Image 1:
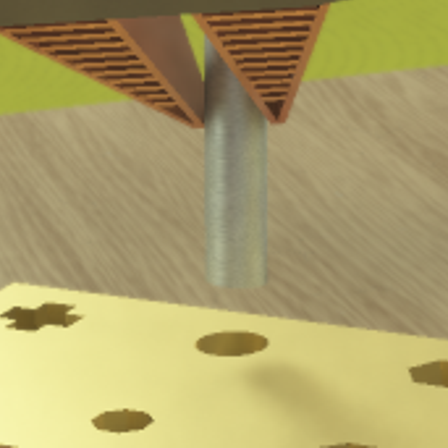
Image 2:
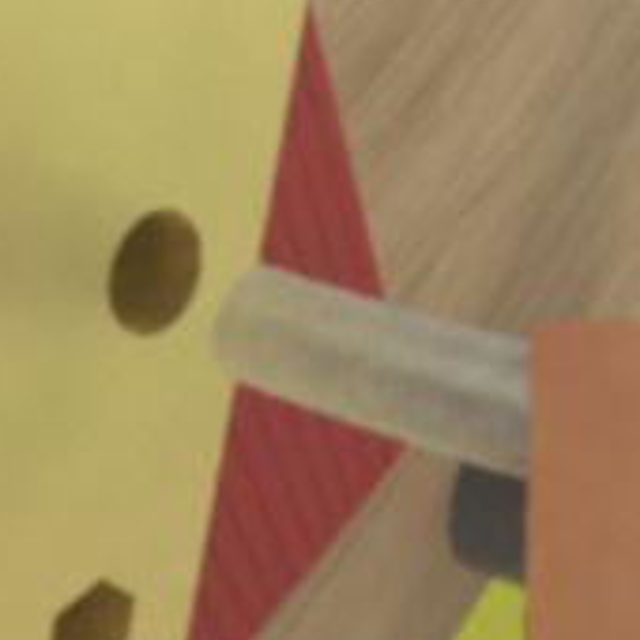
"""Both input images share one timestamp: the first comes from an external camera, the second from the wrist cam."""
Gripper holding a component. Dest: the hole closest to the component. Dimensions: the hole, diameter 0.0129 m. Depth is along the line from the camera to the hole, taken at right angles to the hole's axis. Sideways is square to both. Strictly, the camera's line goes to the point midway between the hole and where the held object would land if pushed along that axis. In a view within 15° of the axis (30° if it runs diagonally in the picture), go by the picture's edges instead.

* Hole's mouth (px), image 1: (231, 343)
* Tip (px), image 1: (236, 280)
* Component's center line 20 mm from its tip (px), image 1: (235, 165)
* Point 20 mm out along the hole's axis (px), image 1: (222, 231)
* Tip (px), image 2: (249, 322)
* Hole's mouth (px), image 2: (156, 272)
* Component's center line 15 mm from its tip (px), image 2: (396, 371)
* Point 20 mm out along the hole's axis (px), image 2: (328, 328)
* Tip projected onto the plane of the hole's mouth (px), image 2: (156, 290)
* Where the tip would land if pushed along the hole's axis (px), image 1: (241, 344)
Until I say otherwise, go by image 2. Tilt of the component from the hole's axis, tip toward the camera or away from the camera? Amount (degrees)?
5° toward
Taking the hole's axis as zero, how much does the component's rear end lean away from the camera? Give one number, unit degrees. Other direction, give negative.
+5
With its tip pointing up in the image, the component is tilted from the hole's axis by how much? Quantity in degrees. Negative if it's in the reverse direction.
+1
